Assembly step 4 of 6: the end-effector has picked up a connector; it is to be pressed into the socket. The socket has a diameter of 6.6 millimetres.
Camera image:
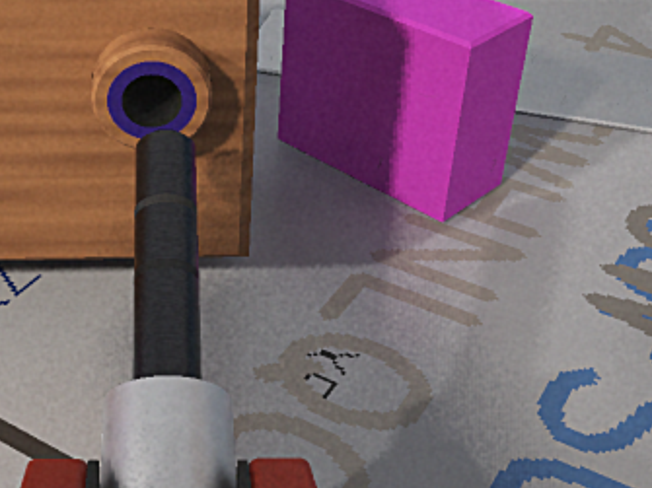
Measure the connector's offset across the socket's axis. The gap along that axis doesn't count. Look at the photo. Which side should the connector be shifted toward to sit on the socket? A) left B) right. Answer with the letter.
A
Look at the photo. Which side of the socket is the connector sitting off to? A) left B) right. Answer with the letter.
B
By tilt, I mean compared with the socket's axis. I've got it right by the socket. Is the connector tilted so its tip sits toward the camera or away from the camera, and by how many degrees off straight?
Tip toward the camera, 21°
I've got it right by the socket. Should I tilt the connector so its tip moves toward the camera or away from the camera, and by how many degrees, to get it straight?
Tip away from the camera, 21°
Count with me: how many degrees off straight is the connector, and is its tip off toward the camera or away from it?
21 degrees, toward the camera.
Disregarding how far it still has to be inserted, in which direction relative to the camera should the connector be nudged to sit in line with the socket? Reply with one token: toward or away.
toward
